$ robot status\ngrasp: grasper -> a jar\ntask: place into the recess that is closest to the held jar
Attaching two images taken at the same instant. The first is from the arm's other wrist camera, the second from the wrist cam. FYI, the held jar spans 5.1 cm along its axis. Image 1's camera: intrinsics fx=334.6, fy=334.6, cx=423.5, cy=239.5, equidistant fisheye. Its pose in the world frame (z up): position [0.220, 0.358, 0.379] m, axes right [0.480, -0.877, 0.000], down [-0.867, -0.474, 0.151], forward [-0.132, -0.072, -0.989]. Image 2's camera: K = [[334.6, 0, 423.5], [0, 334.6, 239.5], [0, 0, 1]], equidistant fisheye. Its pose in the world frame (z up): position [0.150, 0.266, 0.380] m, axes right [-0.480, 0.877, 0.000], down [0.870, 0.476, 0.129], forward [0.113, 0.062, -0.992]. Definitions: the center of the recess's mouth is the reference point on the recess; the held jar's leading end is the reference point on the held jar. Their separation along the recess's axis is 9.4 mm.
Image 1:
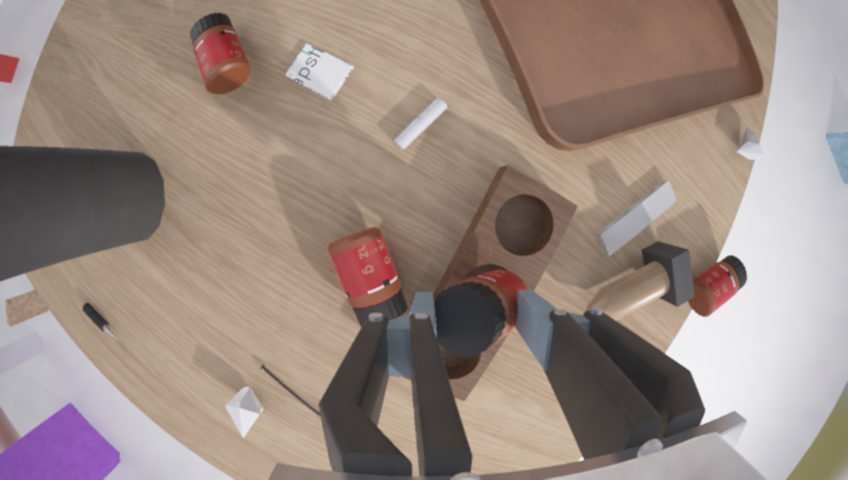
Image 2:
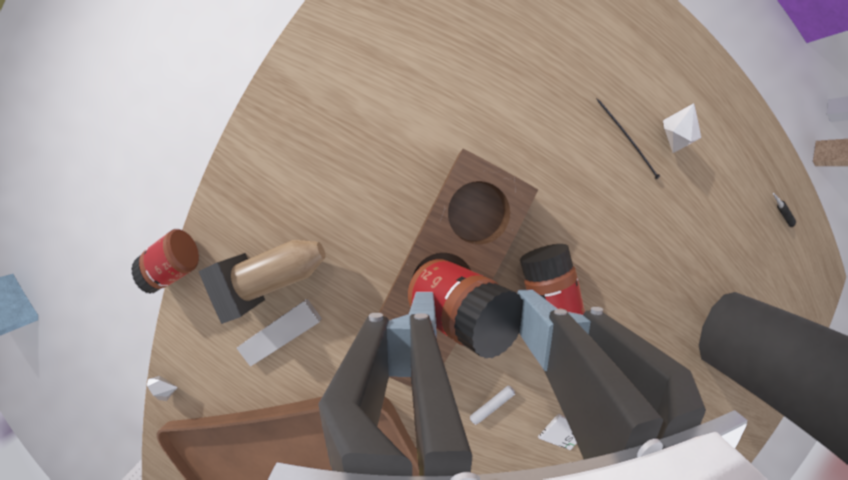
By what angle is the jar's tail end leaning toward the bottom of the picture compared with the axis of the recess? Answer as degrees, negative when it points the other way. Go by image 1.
-5
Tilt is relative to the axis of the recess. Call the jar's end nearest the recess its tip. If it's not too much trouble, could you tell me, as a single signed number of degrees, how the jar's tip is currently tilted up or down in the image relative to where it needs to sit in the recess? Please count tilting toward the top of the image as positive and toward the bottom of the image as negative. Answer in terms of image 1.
-5°
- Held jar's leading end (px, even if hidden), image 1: x=502, y=298
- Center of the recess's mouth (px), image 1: x=488, y=293
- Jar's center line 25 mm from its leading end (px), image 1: x=485, y=308
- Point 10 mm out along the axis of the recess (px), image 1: x=491, y=299
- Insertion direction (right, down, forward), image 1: [0.00, -0.15, 0.99]
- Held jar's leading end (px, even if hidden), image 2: x=432, y=288
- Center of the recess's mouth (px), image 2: x=442, y=283
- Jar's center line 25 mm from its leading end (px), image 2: x=462, y=304
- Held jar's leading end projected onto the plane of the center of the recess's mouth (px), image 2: x=432, y=283
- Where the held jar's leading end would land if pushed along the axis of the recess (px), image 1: x=498, y=293
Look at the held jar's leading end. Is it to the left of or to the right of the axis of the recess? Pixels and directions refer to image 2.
Left
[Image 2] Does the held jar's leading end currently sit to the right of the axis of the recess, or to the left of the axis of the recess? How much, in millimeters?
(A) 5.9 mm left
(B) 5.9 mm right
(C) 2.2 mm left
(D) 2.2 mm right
A
